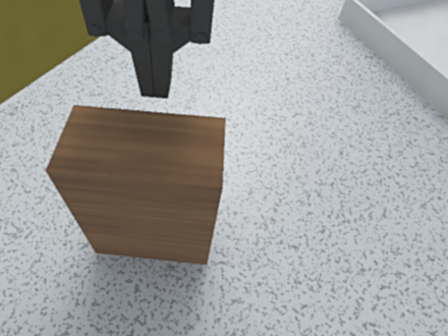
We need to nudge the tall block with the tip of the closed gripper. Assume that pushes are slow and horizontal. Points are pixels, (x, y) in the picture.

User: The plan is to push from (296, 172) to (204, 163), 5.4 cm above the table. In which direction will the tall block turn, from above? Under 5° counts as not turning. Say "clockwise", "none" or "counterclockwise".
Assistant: counterclockwise
